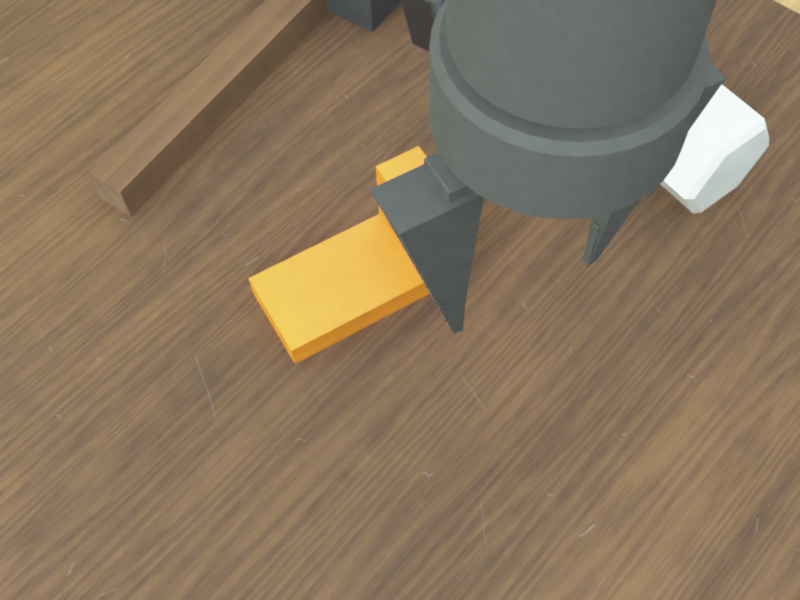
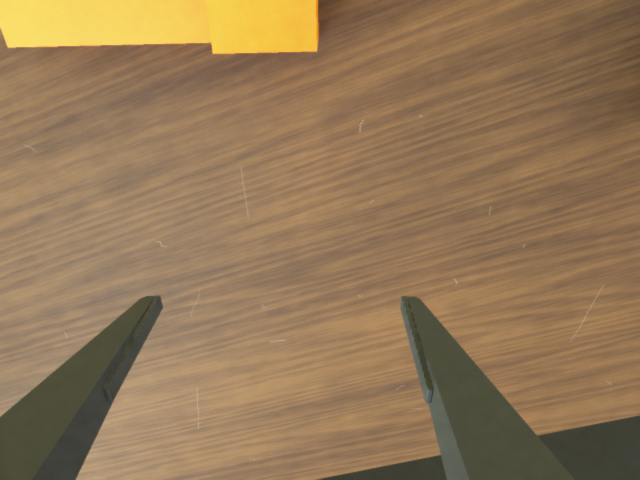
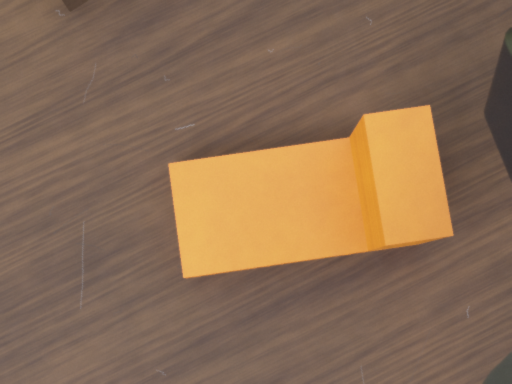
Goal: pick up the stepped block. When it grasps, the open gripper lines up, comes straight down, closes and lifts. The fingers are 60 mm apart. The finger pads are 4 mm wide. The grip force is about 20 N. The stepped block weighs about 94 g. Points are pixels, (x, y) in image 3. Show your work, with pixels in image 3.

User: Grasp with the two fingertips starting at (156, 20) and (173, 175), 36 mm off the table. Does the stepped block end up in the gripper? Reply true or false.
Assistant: Way in: clear.
Between the pads: nothing. They close 22 mm short of it.
Answer: false
